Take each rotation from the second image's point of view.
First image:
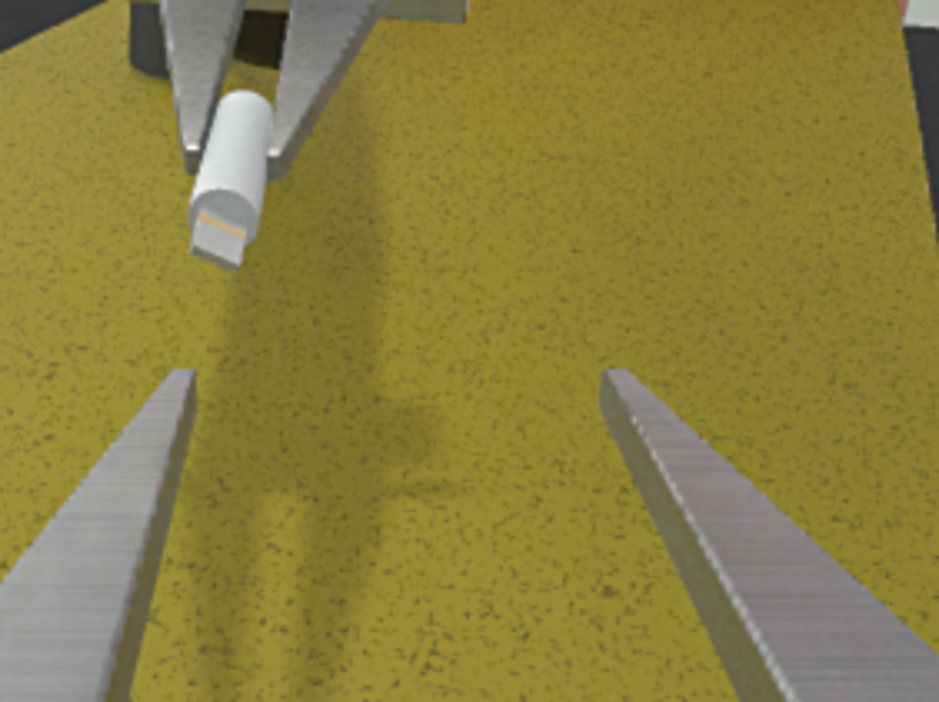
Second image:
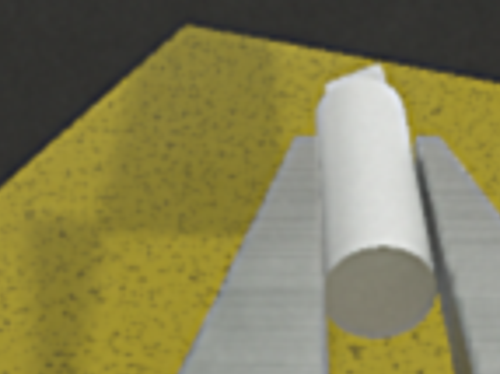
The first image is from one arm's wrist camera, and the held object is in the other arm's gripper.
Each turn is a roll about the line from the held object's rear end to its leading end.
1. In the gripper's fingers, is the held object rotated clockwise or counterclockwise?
counterclockwise

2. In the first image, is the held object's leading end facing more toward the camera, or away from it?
toward
